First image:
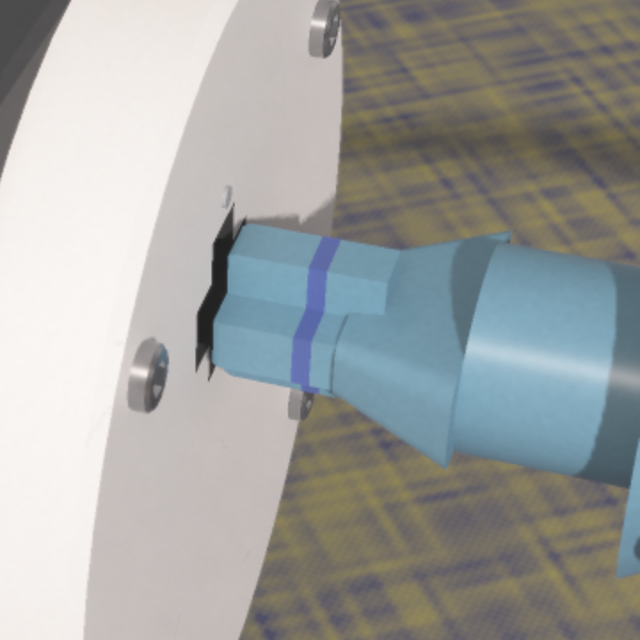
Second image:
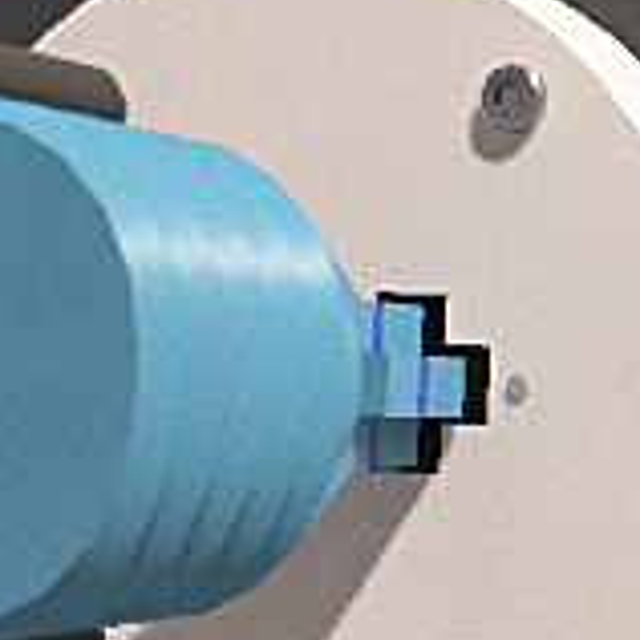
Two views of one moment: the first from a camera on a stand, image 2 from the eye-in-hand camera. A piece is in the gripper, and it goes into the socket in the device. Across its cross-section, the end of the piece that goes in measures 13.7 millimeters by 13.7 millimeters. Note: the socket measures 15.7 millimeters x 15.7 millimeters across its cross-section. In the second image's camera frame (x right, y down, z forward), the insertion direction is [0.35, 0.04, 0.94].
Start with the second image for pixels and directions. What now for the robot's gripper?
It's lined up and straight, so guide it straight in.
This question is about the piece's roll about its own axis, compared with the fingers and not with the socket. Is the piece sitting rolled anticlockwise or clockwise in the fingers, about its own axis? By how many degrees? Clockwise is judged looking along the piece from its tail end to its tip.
0°
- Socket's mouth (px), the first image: (221, 292)
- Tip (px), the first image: (233, 299)
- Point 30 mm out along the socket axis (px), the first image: (563, 359)
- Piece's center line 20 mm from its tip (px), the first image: (458, 342)
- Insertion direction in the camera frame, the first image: [-0.91, -0.19, 0.38]
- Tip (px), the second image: (395, 385)
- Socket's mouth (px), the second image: (407, 382)
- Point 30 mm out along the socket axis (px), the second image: (215, 375)
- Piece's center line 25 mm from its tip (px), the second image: (237, 379)
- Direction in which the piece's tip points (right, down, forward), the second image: [0.35, 0.04, 0.94]
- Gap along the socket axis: 1.1 mm
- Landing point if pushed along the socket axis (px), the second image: (401, 385)
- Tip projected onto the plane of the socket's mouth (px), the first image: (221, 296)
